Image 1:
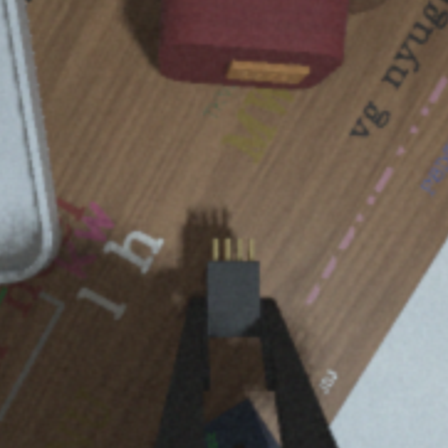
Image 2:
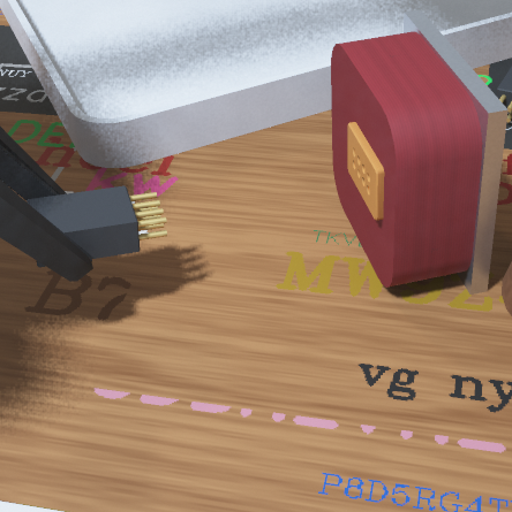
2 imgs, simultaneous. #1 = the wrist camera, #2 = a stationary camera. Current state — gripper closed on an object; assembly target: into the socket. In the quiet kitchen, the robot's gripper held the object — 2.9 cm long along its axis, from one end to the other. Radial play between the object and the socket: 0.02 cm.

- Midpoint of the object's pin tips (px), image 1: (233, 238)
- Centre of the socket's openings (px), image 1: (266, 76)
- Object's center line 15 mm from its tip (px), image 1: (233, 289)
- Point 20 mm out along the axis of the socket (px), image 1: (260, 150)
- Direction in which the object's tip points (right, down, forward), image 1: [0.00, -1.00, -0.05]
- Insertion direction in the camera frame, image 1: [0.07, -0.99, -0.14]
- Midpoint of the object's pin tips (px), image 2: (161, 213)
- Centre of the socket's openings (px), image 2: (361, 171)
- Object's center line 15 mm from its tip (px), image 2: (94, 223)
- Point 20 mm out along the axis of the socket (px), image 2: (274, 186)
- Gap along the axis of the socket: 45 mm
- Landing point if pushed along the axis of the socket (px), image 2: (354, 178)
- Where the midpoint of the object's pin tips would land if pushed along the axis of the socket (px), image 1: (245, 78)
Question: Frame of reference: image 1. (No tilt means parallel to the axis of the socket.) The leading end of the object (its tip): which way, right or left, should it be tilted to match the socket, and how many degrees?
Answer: Right, 4°
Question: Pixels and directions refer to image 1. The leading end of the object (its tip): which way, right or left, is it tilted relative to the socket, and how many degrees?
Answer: Left, 4°
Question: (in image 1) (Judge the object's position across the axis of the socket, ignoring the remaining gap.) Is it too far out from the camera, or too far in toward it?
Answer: Too far out from the camera, 5 mm.
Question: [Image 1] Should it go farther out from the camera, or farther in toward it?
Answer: Farther in toward the camera, 5 mm.
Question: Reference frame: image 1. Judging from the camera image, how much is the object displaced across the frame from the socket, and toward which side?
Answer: 6 mm toward the left
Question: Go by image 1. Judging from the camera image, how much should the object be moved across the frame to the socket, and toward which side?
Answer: 6 mm toward the right
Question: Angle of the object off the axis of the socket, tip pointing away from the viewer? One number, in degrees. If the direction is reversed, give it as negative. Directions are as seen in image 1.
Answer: 5
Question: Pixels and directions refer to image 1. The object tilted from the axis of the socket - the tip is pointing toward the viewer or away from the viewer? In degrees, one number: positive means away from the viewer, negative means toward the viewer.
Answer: 5
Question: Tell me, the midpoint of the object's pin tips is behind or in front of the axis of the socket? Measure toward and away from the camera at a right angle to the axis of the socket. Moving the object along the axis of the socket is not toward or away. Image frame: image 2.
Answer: Behind
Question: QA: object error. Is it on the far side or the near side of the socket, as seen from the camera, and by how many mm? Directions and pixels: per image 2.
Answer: Far side, 7 mm
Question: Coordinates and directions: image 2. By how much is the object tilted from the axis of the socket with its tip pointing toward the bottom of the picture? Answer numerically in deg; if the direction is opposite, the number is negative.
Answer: 2
